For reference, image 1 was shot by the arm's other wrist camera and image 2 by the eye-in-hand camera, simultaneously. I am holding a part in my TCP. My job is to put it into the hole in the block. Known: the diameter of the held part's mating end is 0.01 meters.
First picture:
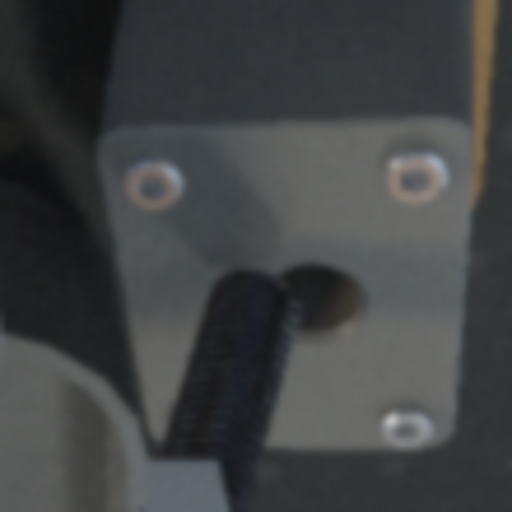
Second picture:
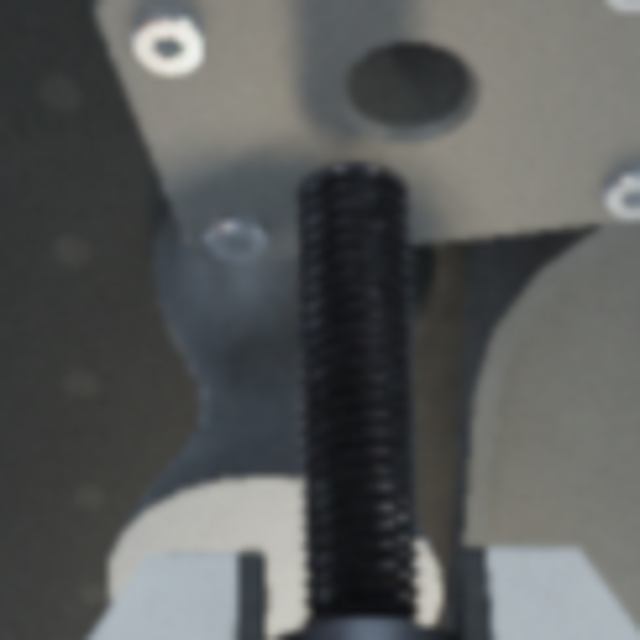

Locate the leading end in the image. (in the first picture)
(255, 302)
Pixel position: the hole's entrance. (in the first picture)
(311, 305)
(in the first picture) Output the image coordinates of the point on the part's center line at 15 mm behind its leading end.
(222, 413)
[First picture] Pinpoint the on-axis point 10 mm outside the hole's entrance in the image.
(306, 377)
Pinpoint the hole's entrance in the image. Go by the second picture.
(408, 94)
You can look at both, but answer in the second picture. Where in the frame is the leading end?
(353, 190)
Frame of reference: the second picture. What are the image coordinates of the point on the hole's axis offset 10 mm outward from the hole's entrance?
(411, 190)
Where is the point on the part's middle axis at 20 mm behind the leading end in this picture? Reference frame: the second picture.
(357, 403)
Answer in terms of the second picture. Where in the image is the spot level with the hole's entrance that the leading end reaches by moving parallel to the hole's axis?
(352, 145)
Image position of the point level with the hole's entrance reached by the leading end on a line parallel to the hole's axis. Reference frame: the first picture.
(259, 267)
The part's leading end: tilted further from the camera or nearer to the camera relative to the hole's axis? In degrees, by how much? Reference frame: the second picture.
Nearer, 8 deg
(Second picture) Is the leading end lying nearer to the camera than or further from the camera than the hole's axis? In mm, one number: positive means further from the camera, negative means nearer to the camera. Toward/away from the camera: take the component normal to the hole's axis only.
+5.9
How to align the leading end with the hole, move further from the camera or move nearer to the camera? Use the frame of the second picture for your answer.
Nearer
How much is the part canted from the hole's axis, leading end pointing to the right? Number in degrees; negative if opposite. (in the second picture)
0
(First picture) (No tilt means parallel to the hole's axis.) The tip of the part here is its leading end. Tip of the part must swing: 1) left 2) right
1
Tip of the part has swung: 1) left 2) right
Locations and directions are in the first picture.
2
